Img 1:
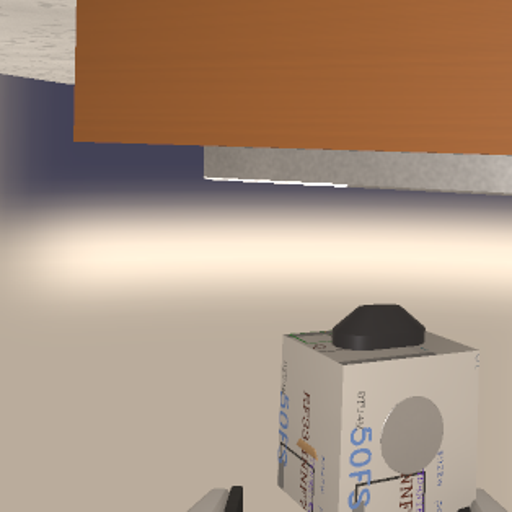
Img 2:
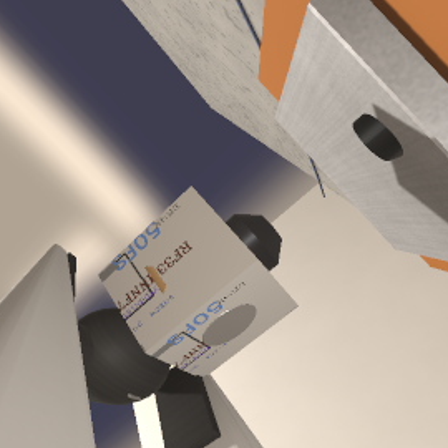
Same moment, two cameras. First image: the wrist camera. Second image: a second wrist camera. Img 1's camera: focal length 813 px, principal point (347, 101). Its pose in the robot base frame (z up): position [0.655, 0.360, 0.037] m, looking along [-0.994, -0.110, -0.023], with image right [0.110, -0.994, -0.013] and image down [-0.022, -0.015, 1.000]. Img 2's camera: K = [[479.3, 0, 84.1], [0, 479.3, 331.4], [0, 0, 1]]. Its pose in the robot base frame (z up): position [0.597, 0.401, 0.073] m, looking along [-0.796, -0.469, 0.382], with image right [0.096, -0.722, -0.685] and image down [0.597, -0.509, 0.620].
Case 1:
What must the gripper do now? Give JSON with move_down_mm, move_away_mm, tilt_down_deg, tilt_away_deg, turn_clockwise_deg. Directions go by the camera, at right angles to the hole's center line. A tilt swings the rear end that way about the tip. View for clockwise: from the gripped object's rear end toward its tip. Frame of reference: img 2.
{"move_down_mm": -0.1, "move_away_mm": -1.6, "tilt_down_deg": 0, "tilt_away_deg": 3, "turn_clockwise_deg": 34}
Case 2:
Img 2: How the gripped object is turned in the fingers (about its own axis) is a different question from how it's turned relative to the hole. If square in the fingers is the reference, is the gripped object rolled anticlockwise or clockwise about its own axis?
clockwise
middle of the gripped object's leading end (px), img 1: (379, 306)
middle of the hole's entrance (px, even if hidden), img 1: (376, 178)
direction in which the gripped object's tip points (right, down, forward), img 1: [0.03, -1.00, 0.06]
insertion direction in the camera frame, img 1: [0.01, -1.00, 0.02]
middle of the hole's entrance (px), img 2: (376, 138)
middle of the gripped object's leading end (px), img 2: (271, 227)
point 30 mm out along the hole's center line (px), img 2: (245, 248)
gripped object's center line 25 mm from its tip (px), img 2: (179, 304)
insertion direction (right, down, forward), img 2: [0.69, -0.62, -0.38]
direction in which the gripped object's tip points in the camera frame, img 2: [0.70, -0.63, -0.34]
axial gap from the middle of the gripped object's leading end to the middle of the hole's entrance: 23.4 mm
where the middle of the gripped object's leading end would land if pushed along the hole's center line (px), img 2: (374, 140)
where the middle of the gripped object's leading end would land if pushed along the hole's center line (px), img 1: (381, 177)
